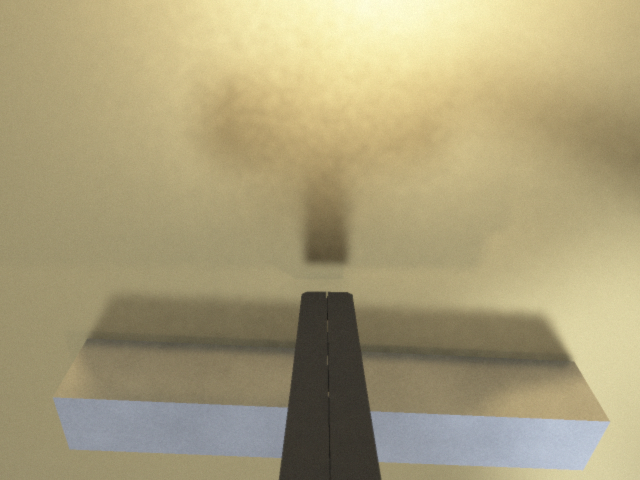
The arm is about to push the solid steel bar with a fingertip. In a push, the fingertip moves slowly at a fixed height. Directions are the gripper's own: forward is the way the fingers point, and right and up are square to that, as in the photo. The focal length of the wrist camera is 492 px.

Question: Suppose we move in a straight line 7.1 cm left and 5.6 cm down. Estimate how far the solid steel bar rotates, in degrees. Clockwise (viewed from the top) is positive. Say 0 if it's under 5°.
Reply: -18

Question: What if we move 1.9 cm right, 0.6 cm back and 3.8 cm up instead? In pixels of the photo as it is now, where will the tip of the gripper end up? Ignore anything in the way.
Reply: (416, 178)

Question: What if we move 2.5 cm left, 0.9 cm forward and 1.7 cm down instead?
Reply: (244, 322)

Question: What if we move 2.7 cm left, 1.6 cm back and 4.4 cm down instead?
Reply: (230, 451)

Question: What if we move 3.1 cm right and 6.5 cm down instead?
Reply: (415, 449)

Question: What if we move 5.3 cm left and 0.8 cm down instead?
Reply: (137, 319)

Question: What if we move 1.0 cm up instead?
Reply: (327, 266)
